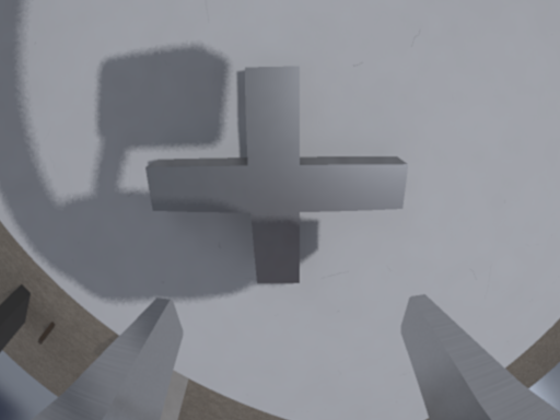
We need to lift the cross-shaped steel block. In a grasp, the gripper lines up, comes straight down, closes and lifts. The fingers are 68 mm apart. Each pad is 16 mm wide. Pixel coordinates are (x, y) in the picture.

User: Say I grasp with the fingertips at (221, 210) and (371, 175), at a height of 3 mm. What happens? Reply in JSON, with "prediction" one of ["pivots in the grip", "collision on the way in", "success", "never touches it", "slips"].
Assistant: {"prediction": "collision on the way in"}
